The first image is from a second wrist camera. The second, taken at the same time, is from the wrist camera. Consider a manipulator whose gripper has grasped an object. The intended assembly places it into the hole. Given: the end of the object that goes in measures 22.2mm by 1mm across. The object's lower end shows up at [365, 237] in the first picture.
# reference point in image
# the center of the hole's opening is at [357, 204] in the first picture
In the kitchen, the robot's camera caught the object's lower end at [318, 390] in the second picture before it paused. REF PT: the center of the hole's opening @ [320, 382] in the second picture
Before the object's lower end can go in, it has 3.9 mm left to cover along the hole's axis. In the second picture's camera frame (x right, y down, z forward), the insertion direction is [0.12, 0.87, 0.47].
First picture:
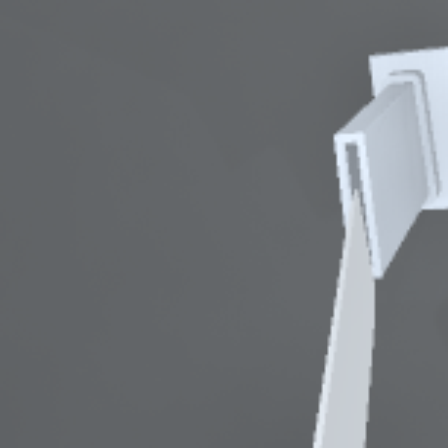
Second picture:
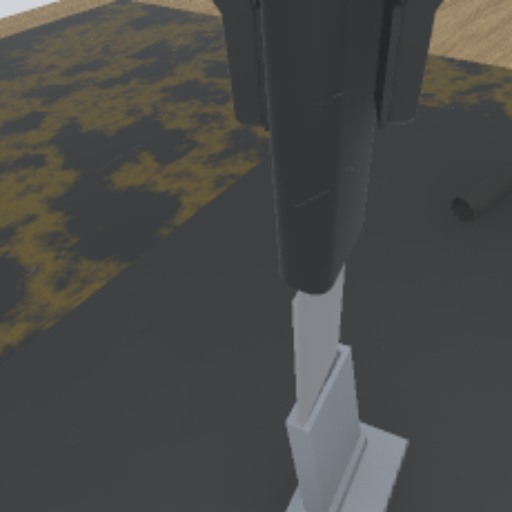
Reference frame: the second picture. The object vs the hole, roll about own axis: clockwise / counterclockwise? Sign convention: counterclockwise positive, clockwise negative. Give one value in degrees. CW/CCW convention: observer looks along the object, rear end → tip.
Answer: 0

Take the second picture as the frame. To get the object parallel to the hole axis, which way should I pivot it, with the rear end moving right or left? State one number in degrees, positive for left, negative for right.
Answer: 4

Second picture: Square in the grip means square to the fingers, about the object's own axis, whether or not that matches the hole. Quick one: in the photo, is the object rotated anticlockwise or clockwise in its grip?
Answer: It's rotated clockwise in its grip.

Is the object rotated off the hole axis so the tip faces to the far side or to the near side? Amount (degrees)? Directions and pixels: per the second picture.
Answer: 17 degrees to the far side

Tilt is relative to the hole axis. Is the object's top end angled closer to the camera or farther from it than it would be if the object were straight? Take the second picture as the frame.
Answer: It's angled closer to the camera.

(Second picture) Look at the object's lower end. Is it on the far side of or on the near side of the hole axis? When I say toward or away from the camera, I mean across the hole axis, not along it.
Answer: Near side

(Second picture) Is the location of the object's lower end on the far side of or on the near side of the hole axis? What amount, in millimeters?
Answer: 5.3 mm to the near side
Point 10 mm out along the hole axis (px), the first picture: [340, 226]
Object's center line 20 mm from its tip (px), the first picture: [356, 312]
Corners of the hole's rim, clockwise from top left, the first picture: [344, 144], [355, 144], [370, 266], [359, 267]
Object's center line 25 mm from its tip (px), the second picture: [320, 349]
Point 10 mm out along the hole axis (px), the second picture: [316, 357]
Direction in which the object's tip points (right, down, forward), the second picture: [0.01, 0.71, 0.71]
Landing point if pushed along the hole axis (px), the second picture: [320, 400]
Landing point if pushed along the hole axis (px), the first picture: [371, 228]
